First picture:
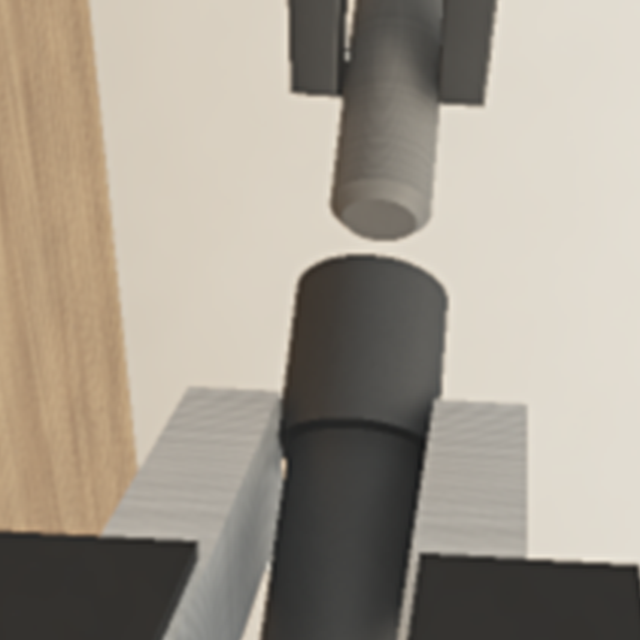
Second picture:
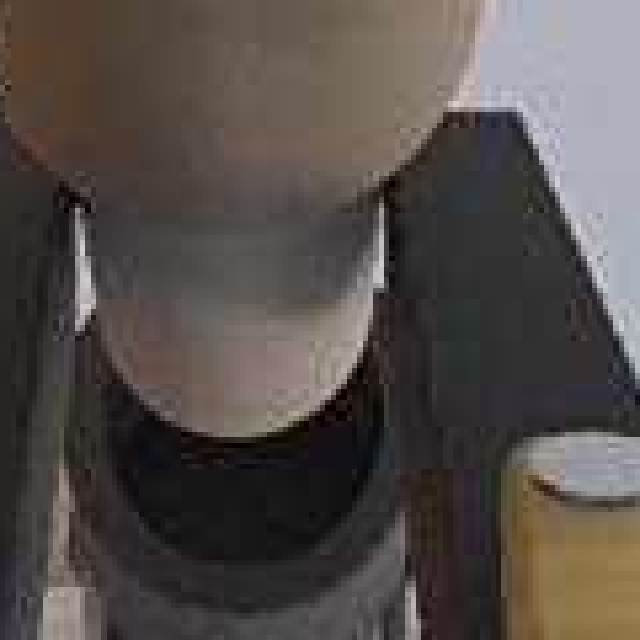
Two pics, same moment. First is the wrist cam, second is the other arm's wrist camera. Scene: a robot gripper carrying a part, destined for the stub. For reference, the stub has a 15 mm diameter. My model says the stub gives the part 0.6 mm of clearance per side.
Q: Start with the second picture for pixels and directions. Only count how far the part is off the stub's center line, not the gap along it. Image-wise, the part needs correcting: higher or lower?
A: Higher
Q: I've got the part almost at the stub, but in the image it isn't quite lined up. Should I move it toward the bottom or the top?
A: top
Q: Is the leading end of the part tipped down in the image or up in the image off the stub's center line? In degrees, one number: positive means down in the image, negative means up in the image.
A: 0
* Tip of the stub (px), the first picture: [379, 221]
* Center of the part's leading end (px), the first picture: [372, 294]
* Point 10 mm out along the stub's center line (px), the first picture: [373, 279]
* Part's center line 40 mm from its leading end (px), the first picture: [345, 565]
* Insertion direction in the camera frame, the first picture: [0.05, -0.91, 0.42]
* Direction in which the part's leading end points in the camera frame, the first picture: [0.05, -0.91, 0.42]
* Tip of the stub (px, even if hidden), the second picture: [234, 298]
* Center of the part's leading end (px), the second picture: [243, 412]
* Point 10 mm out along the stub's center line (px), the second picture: [236, 347]
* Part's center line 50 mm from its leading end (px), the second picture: [248, 588]
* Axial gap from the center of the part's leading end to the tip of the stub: 13.9 mm
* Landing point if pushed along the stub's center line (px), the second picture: [241, 347]
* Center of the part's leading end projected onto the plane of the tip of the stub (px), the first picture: [381, 211]
